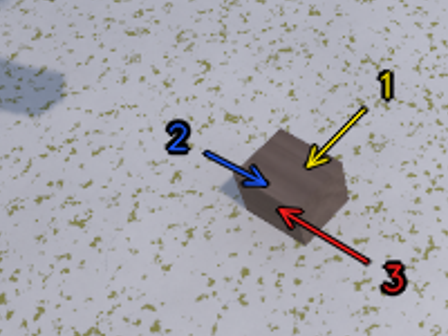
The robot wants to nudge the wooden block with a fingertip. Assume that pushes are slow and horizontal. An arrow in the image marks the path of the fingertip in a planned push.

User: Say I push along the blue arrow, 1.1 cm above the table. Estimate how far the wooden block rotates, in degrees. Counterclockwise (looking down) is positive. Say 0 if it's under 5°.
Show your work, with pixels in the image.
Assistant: The push goes from (206, 153) to (264, 183).
In the image, it goes mostly right.
The center of mass is at (293, 186).
The push's line passes below the center of mass.
Pushing right, below the center of mass, turns it counterclockwise.
Answer: 24
